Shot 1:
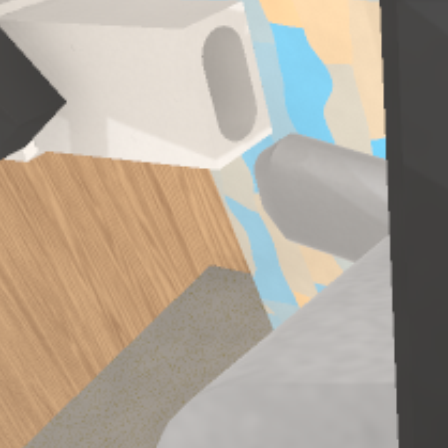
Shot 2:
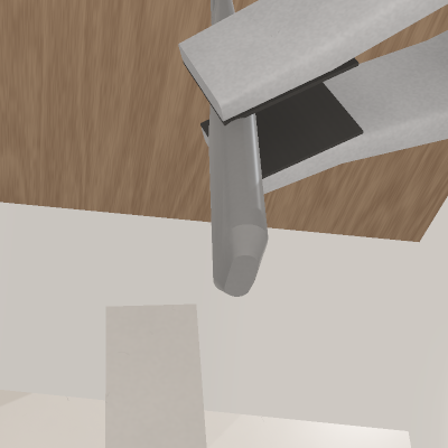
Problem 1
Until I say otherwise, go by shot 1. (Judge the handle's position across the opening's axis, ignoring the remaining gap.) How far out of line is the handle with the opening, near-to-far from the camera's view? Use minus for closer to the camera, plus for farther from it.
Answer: -10 mm

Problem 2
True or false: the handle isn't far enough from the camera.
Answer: True

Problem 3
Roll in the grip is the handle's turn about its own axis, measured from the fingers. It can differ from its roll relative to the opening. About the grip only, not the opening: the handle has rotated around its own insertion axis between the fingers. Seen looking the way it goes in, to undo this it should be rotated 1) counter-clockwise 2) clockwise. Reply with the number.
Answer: 2

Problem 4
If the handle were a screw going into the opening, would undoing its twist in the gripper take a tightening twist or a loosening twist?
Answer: It would take a tightening twist of 22.1 degrees.

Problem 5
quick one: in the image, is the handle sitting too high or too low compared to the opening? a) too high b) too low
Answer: b

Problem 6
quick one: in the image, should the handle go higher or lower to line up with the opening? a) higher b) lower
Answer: a

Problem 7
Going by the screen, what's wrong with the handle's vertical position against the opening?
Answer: It's low

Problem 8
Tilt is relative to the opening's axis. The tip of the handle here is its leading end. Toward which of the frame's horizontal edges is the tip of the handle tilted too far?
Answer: Toward the top edge

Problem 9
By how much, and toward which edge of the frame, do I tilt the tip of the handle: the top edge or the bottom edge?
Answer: 9.5° toward the bottom edge

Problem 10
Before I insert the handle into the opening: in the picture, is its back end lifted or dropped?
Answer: Dropped

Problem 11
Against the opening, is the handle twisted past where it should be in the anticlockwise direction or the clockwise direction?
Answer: anticlockwise

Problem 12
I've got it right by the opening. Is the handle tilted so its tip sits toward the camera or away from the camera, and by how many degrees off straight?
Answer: Tip toward the camera, 1.8°

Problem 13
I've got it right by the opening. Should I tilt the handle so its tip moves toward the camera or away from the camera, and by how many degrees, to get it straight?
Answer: Tip away from the camera, 1.8°

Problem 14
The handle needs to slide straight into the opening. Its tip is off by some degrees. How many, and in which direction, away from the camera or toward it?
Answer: 1.8 degrees, toward the camera.
